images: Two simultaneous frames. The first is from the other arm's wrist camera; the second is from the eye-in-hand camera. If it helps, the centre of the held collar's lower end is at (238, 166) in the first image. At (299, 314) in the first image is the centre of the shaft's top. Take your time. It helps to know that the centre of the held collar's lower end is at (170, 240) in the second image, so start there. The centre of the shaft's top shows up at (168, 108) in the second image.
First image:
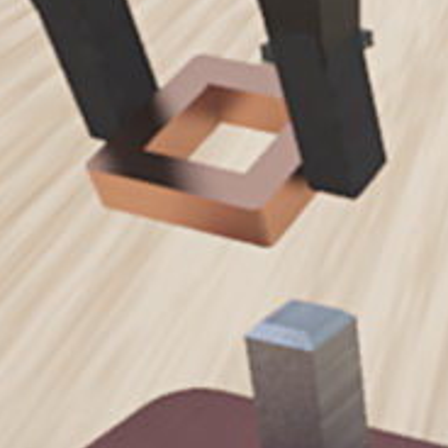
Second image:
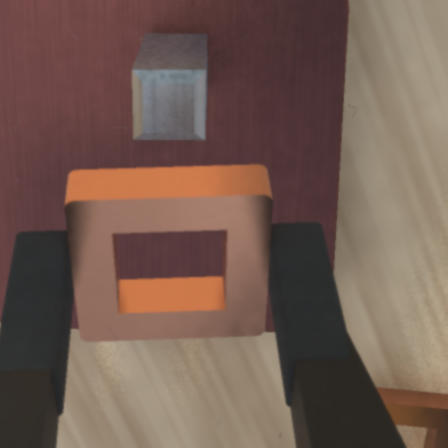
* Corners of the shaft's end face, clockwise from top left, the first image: (259, 321), (292, 298), (339, 308), (307, 332)
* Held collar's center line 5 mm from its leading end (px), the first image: (229, 138)
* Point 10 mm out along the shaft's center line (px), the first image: (292, 259)
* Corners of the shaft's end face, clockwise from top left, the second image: (142, 83), (194, 83), (194, 133), (143, 132)
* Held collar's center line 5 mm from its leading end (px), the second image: (170, 263)
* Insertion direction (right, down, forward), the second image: [0.03, -0.32, 0.95]
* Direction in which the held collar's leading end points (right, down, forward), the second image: [-0.04, -0.59, 0.81]
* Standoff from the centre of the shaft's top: 29.9 mm
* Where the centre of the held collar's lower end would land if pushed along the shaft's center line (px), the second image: (178, 170)
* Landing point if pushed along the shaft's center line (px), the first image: (265, 348)
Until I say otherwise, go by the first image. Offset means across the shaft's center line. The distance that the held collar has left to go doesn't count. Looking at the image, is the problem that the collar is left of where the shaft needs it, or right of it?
It's left of it.
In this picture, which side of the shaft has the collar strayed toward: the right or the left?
It has strayed toward the left.
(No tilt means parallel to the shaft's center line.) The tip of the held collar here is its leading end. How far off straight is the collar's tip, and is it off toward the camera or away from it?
16°, away from the camera
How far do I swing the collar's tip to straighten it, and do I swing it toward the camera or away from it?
16°, toward the camera
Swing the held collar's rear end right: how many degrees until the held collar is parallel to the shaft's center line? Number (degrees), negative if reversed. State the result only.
8
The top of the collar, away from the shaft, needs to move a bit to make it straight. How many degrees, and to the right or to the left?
8° to the right
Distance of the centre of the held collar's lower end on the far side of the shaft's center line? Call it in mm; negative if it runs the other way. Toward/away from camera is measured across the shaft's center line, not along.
-10.5
